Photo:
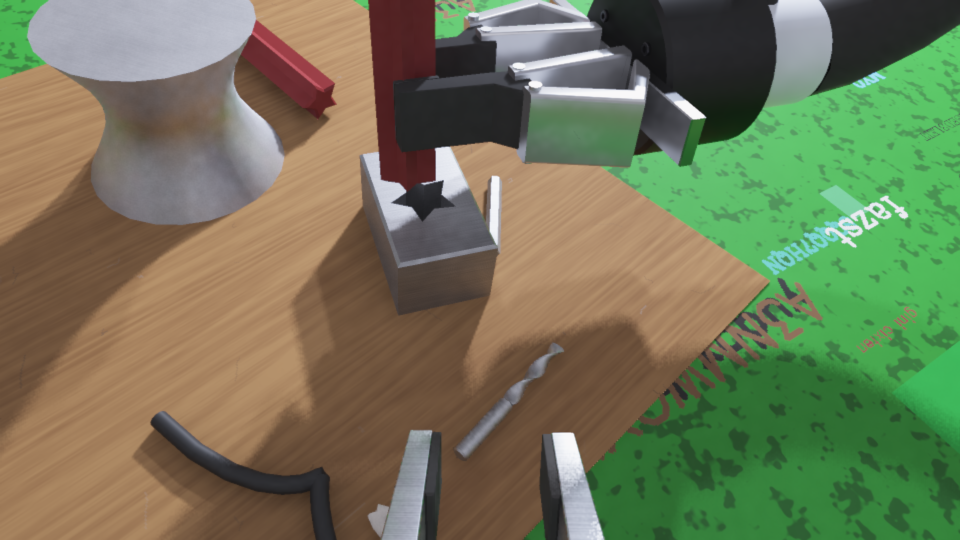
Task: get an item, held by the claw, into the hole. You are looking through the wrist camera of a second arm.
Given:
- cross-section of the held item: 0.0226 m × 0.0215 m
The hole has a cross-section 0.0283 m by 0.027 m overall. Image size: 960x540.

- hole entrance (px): (423, 197)
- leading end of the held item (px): (408, 177)
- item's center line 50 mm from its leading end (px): (404, 63)
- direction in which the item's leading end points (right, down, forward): [-0.04, 0.74, 0.67]
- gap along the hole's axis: 13 mm
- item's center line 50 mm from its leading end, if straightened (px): (410, 73)
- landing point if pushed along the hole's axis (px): (408, 200)
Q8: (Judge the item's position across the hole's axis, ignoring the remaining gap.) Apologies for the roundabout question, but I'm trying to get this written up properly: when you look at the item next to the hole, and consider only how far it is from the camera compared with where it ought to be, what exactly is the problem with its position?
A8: It's too close to the camera
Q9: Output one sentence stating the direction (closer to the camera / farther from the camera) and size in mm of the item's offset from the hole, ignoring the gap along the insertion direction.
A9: The item is 2 mm closer to the camera.
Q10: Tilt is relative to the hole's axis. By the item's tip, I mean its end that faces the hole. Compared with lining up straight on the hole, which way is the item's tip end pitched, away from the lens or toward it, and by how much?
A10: Toward the lens, 8°
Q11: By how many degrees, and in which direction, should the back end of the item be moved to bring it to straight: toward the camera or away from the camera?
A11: 8°, toward the camera
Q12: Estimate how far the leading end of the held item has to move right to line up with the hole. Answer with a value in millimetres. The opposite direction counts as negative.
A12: 7
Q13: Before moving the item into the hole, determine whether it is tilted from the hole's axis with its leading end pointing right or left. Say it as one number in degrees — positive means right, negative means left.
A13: 2
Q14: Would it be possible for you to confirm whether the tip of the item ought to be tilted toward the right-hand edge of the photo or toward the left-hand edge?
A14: It ought to be tilted toward the left-hand edge.
